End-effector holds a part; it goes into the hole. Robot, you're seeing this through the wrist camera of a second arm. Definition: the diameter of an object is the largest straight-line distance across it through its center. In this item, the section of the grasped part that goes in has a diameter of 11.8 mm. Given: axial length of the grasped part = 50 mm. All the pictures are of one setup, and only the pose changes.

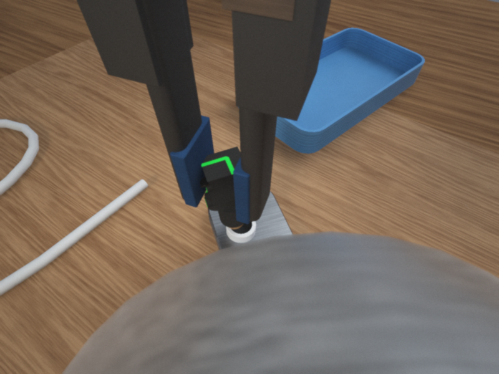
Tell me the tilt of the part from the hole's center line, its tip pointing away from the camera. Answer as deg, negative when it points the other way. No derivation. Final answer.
-1
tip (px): (235, 222)
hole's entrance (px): (241, 224)
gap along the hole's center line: 2.3 mm

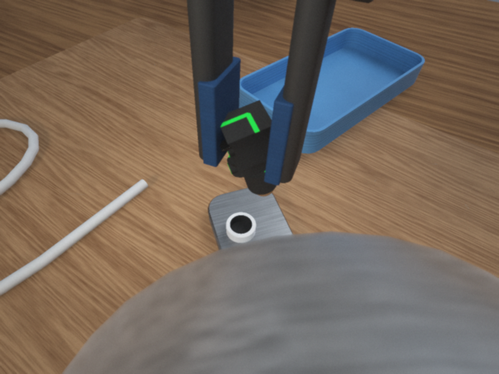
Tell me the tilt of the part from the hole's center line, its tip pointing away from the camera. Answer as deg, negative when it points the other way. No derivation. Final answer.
6
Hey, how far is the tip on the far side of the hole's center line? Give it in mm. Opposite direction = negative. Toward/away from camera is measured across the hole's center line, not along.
4.4
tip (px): (264, 188)
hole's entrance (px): (241, 224)
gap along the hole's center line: 29.5 mm

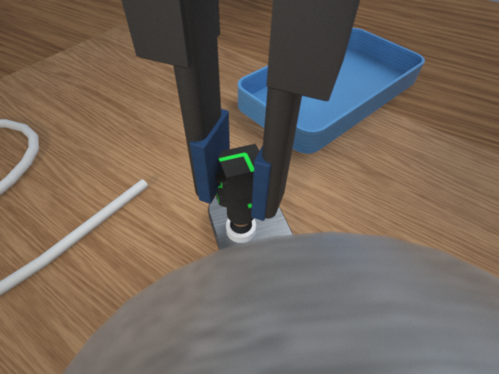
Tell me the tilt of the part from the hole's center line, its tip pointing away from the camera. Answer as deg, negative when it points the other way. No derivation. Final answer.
0
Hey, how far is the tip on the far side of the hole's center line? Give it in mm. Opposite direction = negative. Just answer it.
0.0
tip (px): (241, 219)
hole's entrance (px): (241, 224)
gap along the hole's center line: 5.1 mm
